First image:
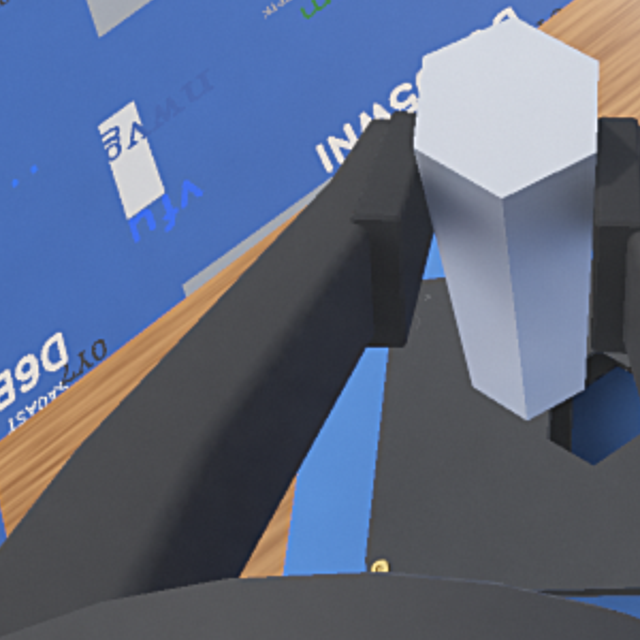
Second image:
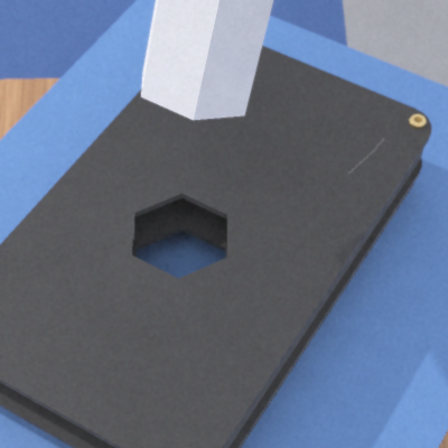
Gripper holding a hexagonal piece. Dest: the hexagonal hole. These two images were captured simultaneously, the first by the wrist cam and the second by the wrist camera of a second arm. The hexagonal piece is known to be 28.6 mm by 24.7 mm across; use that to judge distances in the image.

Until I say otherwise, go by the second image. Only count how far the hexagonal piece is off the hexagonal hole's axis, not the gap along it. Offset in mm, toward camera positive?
-2.4 mm

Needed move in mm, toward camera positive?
2.4 mm

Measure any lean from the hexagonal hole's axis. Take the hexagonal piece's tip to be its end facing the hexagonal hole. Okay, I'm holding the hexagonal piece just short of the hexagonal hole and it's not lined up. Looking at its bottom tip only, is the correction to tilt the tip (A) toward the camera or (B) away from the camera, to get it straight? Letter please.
B

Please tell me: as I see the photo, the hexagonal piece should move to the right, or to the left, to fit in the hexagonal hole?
To the left

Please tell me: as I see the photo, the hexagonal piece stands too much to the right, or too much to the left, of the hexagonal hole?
Too much to the right

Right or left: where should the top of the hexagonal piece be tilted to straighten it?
left
